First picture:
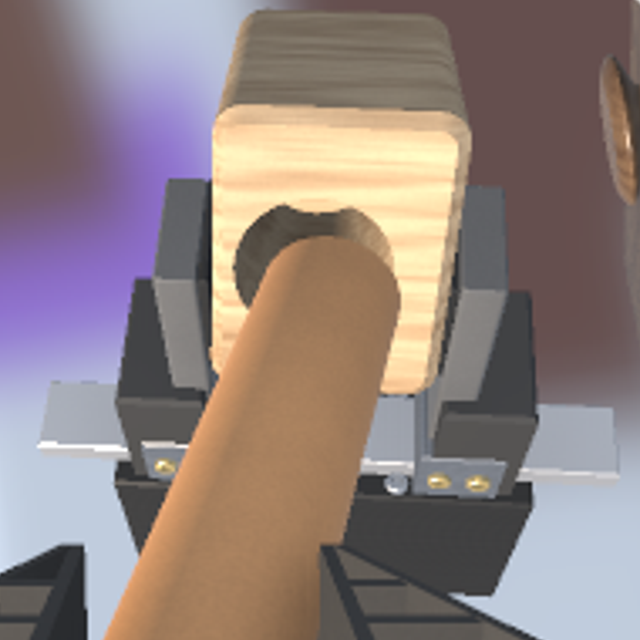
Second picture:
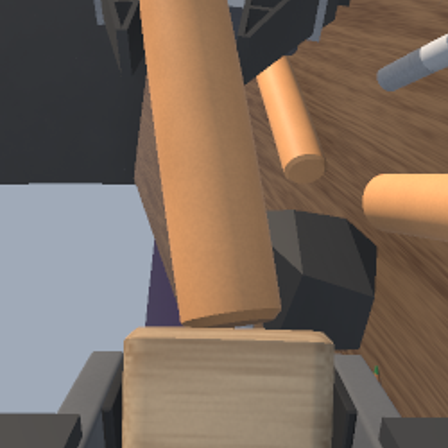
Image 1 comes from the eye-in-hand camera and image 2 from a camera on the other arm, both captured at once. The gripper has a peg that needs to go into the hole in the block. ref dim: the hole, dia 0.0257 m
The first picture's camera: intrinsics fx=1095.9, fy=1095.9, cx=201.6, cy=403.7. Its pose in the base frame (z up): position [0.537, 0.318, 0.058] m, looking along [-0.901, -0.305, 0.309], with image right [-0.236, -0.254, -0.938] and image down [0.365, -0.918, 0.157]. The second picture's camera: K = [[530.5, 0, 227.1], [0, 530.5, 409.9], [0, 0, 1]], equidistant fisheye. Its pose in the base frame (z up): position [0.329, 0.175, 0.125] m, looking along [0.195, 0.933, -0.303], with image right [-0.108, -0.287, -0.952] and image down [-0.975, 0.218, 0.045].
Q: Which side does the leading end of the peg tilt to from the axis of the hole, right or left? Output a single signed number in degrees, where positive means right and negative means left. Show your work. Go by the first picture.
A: Leading end at (333, 291)
50 mm back along its center line: (259, 505)
If it were straight, that would be at (328, 499)
The difference has a component of 69.0 px left
At about 8.18 px/mm, that's 69.0 / 8.18 = 8.4 mm
Its rear end leans asin(8.4 / 50) = 10° that way, so its leading end points right
So: +10
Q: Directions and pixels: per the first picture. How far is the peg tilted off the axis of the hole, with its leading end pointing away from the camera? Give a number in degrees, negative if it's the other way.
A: -3
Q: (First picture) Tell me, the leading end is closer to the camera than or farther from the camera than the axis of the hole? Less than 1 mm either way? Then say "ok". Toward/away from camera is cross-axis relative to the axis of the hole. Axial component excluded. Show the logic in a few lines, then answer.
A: The first picture: leading end at (333, 291), hole at (313, 272)
The second picture: leading end at (232, 325), hole at (216, 338)
Let g be the gap along the axis, d the offset away from the first picture's camera, and s the offset to the right in the first picture
s ≈ 3.3 mm
In the first picture it looks 2.9 mm out along the axis: 0.49 g + 0.87 d - 0.02 s = 2.9
In the second picture it looks 3.0 mm out along the axis: 1.0 g + 0.09 d = 3.0
Solving: g = 2.8 mm, d = 1.8 mm
So: Farther
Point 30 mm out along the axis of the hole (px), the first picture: (307, 379)
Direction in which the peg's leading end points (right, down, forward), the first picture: [0.27, -0.61, 0.75]
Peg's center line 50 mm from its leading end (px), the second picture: (200, 114)
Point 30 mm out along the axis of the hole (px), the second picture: (220, 207)
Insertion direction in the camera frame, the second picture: [-0.02, 1.00, 0.05]
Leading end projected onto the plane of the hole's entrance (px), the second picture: (232, 338)
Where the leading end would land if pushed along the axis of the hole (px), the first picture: (333, 282)
